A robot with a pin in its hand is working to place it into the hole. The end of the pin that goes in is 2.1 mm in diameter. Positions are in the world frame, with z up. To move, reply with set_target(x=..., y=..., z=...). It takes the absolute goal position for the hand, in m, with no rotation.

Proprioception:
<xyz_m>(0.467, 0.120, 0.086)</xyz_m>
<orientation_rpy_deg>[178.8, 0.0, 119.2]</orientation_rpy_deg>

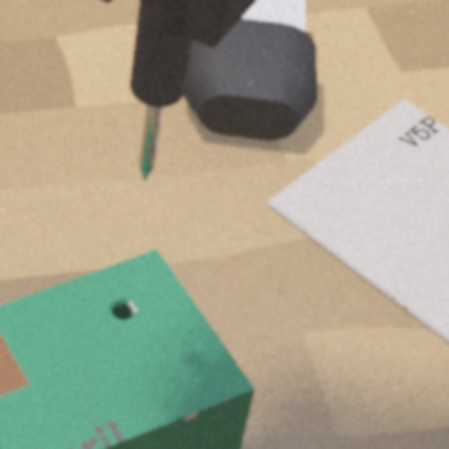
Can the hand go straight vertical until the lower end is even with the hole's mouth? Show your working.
Now at (0.467, 0.120, 0.086)
Move by (0.000, 0.000, -0.030)
x: 0.467 + 0.000 = 0.467
y: 0.120 + 0.000 = 0.120
z: 0.086 - 0.030 = 0.056
=> set_target(x=0.467, y=0.120, z=0.056)
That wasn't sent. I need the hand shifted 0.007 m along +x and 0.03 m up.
set_target(x=0.474, y=0.120, z=0.116)
